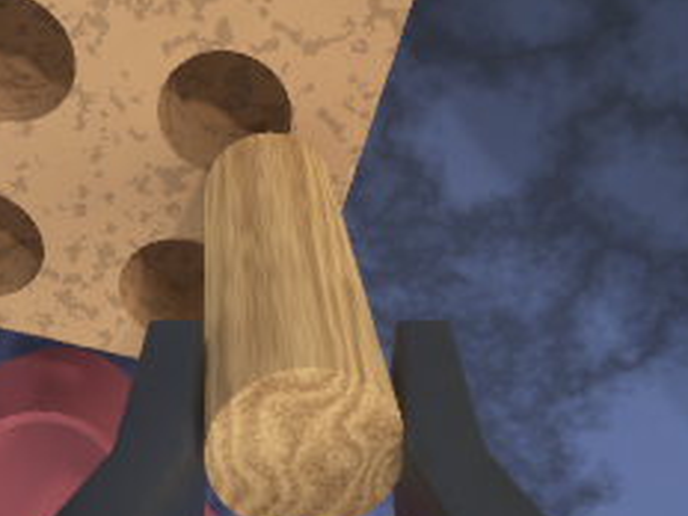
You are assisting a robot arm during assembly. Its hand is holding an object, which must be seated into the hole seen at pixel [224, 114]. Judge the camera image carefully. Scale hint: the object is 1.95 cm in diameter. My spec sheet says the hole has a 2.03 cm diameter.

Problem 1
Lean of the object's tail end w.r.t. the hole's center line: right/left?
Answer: right
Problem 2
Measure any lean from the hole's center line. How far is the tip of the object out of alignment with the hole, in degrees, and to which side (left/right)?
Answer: 4 degrees, left
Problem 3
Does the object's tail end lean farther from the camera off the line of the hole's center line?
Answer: no
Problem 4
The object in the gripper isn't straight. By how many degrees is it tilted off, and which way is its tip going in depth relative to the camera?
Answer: 6°, tip away from the camera
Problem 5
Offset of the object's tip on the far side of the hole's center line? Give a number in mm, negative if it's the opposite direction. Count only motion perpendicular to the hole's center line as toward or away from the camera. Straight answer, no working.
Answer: 10.1
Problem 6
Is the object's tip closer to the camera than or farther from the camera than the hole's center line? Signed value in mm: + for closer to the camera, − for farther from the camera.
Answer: -10.1
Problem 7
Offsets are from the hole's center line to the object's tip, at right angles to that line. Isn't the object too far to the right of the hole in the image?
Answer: Yes
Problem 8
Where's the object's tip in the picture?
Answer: [269, 193]
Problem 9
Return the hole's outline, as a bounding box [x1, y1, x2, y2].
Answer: [157, 50, 291, 174]
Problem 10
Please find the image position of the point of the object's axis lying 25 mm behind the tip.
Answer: [279, 265]
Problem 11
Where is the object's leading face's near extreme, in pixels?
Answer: [276, 133]
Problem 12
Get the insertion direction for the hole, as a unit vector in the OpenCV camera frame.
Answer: [0.01, -0.53, 0.85]
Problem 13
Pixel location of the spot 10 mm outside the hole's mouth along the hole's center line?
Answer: [219, 142]
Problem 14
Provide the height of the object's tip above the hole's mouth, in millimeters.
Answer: 4.1
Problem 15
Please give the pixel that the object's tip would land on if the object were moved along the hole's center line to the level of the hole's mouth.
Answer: [270, 181]
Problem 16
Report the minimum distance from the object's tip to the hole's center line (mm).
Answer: 13.0
